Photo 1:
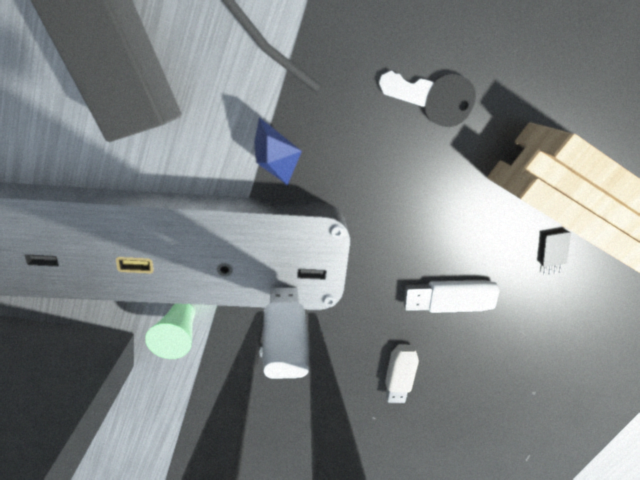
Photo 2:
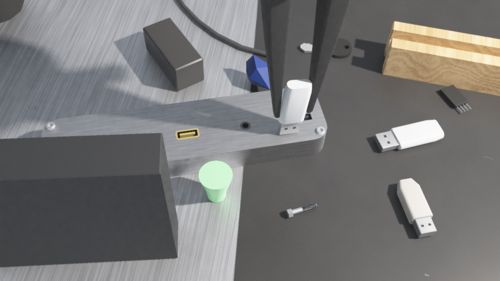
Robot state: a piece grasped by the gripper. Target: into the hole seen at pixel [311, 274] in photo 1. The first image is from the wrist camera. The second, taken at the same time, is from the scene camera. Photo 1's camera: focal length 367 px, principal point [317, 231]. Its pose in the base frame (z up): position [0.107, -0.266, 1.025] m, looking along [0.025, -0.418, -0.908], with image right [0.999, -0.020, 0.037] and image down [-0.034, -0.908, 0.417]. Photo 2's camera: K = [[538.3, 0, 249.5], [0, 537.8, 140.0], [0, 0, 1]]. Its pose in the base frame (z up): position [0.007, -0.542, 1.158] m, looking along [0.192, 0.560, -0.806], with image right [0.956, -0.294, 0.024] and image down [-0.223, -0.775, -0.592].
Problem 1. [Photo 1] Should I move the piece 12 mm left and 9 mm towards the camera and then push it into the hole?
No. That move goes the wrong way. Swing the piece's rear end 4 degrees left, pivoting on its leading end. Shift the piece 12 mm right and 9 mm towards the camera. Then push it straight in.
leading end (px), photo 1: [283, 291]
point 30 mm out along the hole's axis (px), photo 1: [313, 318]
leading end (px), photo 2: [287, 131]
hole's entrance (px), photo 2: [301, 117]
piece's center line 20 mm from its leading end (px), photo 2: [292, 110]
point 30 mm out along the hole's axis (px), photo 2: [306, 86]
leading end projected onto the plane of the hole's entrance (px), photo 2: [287, 131]
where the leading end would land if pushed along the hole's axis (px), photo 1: [284, 291]

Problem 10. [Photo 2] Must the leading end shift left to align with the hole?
no

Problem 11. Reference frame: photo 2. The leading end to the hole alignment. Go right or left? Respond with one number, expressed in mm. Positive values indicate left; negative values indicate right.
-7
